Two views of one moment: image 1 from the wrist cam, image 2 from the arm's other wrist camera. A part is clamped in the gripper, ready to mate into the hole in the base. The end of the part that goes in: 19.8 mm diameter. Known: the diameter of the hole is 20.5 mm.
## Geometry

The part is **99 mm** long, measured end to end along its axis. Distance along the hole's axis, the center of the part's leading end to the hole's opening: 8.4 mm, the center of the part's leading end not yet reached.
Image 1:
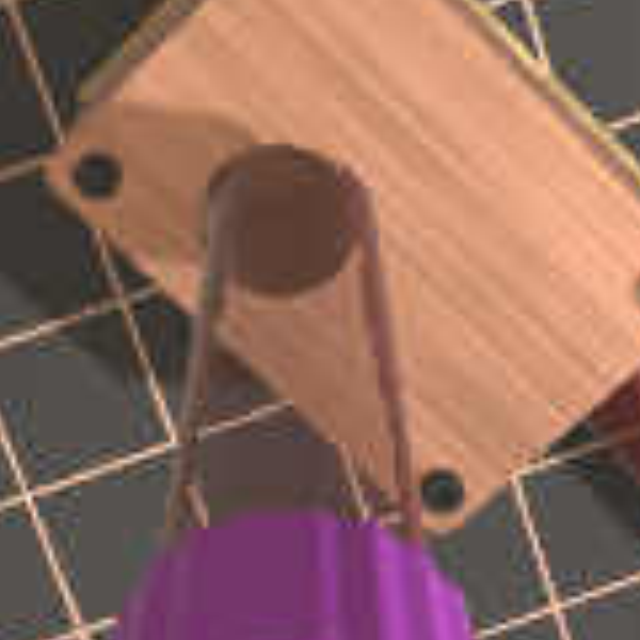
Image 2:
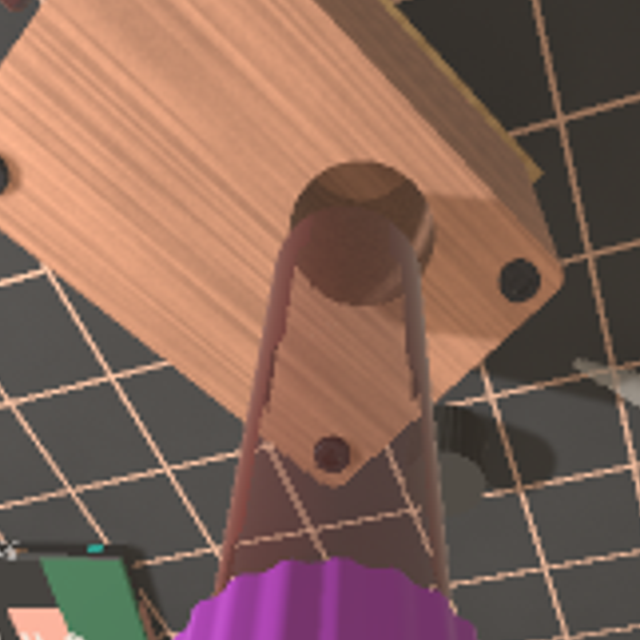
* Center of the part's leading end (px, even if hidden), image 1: (293, 224)
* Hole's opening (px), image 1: (277, 222)
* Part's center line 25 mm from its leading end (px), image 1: (293, 307)
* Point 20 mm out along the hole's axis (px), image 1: (273, 276)
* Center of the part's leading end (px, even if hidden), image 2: (347, 278)
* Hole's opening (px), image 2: (362, 236)
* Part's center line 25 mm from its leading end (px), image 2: (344, 357)
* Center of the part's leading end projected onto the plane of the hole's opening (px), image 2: (347, 254)
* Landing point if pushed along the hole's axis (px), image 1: (294, 203)
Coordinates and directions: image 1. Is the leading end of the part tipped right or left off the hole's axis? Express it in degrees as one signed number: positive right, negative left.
-1
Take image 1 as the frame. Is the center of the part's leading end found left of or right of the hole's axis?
Right
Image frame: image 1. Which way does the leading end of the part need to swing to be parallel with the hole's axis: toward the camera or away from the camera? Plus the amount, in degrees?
2° away
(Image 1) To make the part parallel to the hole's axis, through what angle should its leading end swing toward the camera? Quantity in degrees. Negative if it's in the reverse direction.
-2
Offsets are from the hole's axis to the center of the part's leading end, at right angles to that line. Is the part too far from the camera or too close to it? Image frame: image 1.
Too close to the camera, by 2.6 mm.
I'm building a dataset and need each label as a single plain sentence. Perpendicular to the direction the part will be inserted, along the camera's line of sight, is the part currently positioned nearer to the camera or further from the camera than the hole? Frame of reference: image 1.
It is positioned nearer to the camera.
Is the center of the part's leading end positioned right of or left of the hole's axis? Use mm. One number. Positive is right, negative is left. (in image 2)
-2.1
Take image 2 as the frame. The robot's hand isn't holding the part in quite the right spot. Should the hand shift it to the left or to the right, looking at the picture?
It should shift it to the right.
